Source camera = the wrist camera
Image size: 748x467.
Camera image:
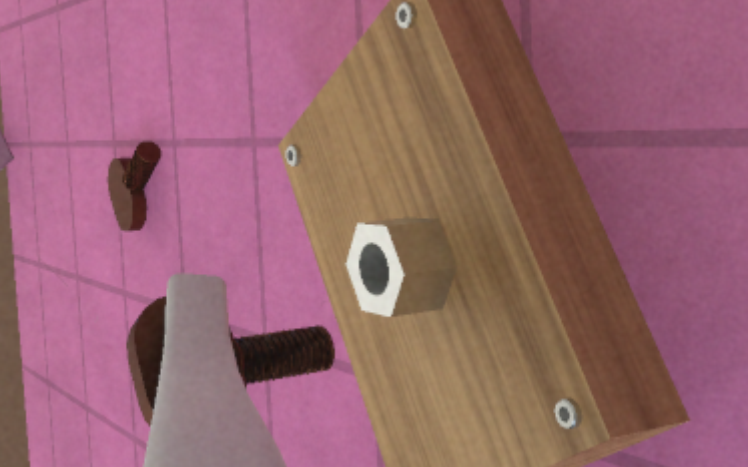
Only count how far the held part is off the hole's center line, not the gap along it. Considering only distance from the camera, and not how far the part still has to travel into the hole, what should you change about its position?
Move it closer to the camera
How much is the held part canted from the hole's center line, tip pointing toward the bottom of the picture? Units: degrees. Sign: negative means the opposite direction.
0
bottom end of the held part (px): [323, 347]
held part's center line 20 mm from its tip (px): [216, 365]
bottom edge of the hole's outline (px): [378, 295]
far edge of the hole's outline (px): [359, 272]
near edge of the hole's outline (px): [388, 266]
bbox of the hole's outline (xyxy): [359, 242, 389, 295]
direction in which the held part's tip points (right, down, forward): [0.92, -0.09, 0.39]
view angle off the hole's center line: 57°
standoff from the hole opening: 8.6 mm
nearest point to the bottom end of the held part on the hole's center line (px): [329, 275]
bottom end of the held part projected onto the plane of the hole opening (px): [366, 340]
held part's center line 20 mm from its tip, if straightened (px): [216, 365]
